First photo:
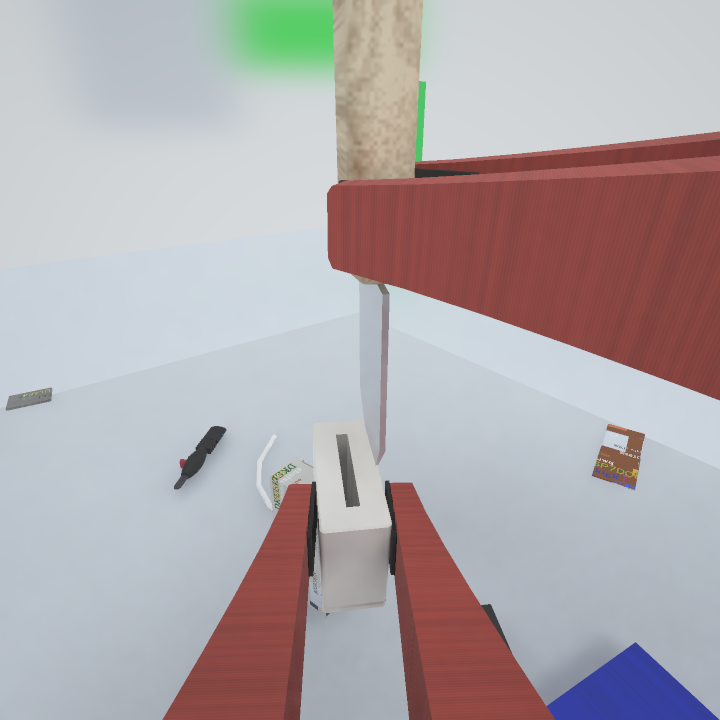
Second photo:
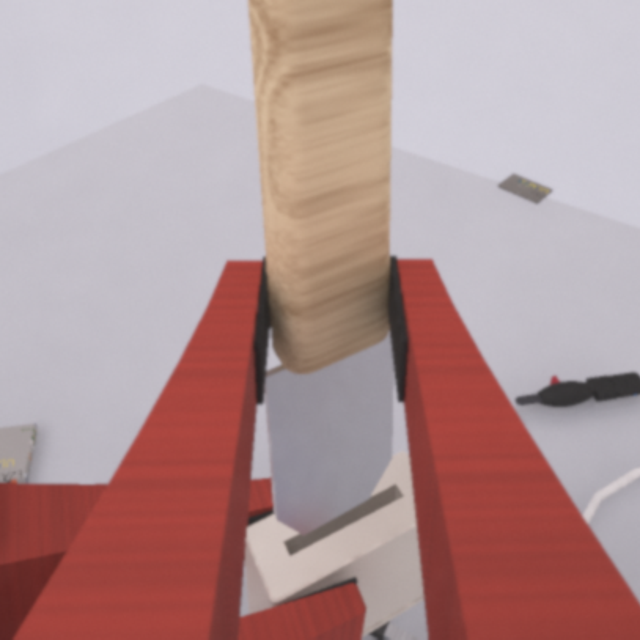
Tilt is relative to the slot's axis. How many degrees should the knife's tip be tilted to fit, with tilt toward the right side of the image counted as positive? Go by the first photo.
-1.5°
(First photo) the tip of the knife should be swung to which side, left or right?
left
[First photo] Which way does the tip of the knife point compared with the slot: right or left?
Right
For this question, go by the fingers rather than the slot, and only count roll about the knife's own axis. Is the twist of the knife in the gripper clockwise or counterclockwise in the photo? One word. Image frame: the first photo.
counterclockwise
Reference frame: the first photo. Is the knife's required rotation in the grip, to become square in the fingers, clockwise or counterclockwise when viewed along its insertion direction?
Clockwise
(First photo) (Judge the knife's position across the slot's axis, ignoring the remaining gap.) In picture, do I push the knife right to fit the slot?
No
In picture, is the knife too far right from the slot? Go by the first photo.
Yes
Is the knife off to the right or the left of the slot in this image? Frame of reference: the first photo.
The right
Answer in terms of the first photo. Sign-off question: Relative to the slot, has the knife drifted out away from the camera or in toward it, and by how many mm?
In toward the camera, 4 mm
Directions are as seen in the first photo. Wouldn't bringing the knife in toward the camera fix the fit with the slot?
No
